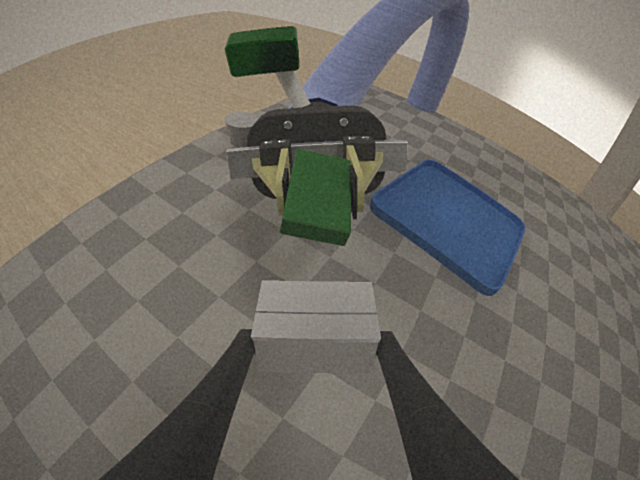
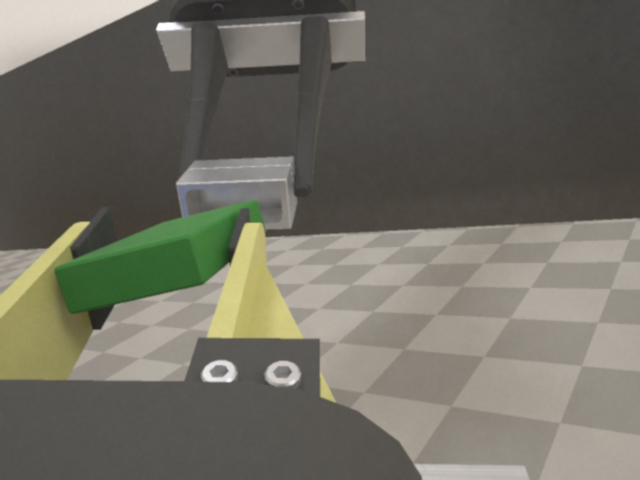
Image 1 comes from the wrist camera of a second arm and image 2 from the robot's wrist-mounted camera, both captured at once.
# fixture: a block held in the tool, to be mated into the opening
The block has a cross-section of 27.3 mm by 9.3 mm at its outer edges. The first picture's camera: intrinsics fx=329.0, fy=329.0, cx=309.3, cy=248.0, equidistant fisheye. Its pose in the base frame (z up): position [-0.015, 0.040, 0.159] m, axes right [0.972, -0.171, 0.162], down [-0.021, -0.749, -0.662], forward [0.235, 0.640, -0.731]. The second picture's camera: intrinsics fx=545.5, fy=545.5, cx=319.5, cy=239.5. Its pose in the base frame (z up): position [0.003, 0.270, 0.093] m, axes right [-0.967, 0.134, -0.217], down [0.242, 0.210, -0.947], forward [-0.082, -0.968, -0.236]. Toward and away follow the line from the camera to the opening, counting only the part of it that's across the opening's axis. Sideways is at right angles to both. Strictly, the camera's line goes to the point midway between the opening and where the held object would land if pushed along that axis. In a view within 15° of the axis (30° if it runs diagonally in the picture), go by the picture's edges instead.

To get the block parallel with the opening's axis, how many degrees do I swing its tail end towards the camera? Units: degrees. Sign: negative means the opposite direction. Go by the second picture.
-11

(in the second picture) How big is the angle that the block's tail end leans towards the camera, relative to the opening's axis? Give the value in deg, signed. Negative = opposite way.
11

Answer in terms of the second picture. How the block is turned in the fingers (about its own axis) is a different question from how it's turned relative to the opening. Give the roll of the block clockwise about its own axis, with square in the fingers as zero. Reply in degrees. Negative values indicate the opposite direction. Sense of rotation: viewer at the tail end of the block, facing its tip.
-15

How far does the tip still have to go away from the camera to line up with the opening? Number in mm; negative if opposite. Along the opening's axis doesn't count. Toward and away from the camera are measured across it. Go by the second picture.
6

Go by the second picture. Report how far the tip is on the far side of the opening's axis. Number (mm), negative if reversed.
-6

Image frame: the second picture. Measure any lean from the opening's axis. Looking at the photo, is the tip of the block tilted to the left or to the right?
To the right.

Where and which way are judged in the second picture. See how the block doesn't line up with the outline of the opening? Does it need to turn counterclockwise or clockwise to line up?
clockwise

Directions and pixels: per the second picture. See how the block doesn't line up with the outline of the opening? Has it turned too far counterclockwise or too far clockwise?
counterclockwise
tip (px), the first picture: [314, 233]
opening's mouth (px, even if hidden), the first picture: [316, 299]
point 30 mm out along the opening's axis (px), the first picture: [317, 246]
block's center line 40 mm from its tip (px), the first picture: [321, 171]
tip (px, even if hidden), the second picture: [213, 227]
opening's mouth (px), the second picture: [234, 206]
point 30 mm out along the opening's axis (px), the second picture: [212, 249]
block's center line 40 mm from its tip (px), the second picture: [148, 264]
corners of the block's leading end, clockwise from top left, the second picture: [163, 224], [256, 201], [264, 231], [172, 253]
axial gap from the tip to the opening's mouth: 30 mm
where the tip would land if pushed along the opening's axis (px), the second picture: [235, 187]
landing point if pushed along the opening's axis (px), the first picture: [313, 285]

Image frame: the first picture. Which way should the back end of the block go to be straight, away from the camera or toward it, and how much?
Away from the camera, 15 degrees.
